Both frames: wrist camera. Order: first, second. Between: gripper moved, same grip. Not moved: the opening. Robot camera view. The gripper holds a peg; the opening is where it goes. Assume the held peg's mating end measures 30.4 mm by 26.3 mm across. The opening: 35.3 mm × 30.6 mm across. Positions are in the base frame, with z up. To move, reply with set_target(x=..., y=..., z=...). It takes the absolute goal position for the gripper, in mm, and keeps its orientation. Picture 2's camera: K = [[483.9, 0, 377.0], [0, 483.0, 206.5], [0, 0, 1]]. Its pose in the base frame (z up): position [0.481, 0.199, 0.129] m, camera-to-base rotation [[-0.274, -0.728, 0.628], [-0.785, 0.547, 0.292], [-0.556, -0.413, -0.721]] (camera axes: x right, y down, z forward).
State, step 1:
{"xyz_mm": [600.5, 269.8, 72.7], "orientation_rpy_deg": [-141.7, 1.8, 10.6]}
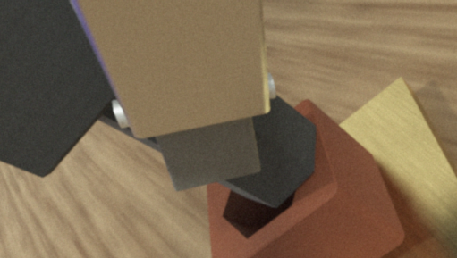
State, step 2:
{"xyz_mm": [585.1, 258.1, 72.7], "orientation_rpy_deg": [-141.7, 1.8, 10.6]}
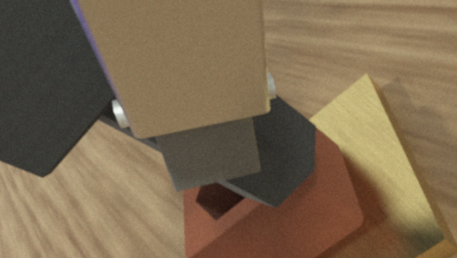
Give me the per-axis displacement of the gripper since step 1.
[-15.4, -11.7, 0.0]
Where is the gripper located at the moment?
[585.1, 258.1, 72.7]
